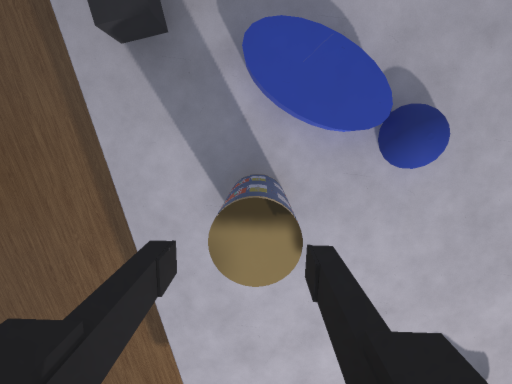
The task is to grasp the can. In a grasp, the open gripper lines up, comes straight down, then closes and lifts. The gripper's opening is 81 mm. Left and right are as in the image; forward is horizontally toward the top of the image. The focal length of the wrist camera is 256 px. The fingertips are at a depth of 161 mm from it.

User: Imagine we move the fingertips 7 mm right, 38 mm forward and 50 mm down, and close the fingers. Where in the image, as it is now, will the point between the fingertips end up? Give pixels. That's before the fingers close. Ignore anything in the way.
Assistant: [254, 184]

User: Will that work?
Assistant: No

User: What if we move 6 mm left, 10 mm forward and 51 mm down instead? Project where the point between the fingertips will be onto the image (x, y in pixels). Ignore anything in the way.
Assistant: [237, 218]

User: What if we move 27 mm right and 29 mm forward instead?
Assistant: [285, 214]

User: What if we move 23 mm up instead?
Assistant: [237, 277]

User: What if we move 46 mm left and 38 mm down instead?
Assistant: [185, 235]

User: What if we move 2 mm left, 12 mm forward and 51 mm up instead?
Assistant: [228, 286]

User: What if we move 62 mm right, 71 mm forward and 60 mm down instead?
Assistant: [323, 142]

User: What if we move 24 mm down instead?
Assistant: [243, 243]

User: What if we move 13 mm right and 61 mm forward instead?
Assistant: [261, 160]
